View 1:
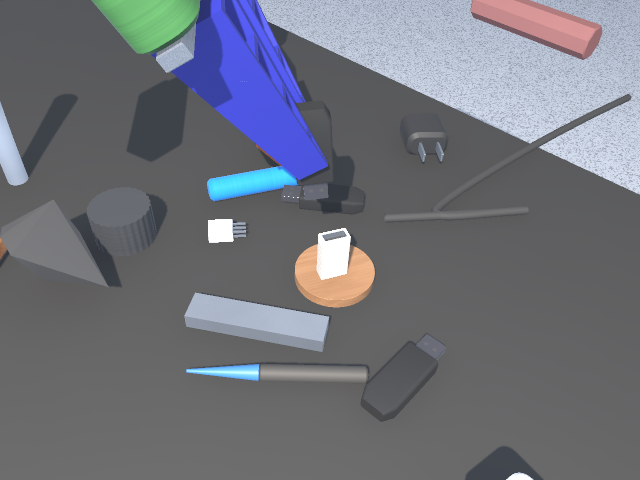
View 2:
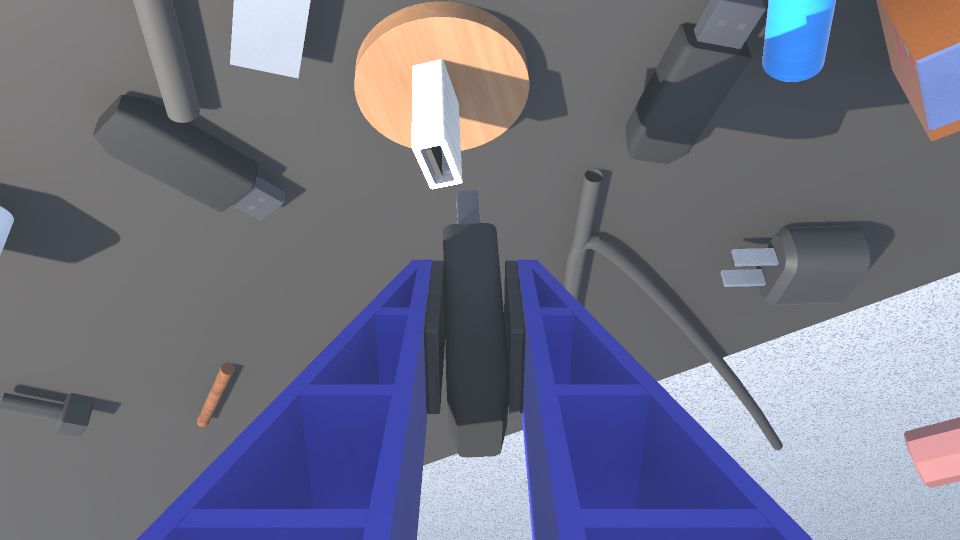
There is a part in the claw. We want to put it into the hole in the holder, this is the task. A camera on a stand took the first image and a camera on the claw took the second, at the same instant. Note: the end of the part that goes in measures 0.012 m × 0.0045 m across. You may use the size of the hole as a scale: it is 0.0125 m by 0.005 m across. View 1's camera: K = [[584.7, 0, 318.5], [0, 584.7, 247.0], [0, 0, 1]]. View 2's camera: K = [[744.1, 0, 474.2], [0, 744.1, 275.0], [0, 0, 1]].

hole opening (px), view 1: (334, 235)
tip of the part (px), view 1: (316, 196)
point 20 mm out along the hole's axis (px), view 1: (336, 207)
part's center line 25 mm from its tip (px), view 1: (313, 156)
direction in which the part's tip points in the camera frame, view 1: [0.05, 0.71, 0.71]
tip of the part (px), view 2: (467, 210)
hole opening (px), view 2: (437, 165)
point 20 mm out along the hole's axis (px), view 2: (439, 231)
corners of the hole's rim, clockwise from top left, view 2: (419, 149), (440, 145), (454, 180), (435, 184)
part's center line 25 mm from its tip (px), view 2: (472, 305)
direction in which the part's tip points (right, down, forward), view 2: [-0.04, -0.77, 0.64]
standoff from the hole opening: 22 mm
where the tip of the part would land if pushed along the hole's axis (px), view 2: (463, 134)
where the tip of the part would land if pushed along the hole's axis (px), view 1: (314, 228)

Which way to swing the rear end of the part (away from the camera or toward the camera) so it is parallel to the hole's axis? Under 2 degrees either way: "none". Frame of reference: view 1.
none

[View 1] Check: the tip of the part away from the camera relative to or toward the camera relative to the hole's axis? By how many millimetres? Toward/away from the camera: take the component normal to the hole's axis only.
away, 5 mm

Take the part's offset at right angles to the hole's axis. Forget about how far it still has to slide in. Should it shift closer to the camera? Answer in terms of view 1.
Yes

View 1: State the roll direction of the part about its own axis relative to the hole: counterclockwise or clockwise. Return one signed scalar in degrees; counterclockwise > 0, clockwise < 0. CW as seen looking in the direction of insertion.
-14

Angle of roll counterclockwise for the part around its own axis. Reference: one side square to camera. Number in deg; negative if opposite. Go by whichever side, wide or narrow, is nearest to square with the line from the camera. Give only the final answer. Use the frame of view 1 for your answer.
3

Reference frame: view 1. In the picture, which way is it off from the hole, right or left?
left

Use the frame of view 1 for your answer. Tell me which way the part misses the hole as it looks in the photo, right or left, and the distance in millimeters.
Left, 11 millimeters

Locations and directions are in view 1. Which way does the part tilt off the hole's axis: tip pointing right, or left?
right
